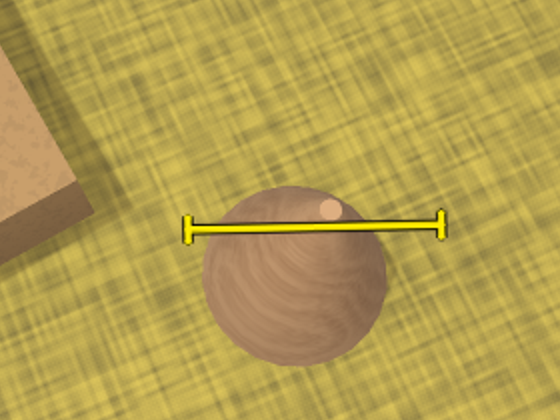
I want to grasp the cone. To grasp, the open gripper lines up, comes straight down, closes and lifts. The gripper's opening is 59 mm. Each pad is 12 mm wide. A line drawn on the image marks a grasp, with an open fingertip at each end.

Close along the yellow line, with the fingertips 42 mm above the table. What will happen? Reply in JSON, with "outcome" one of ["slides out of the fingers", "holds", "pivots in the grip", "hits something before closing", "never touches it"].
{"outcome": "holds"}
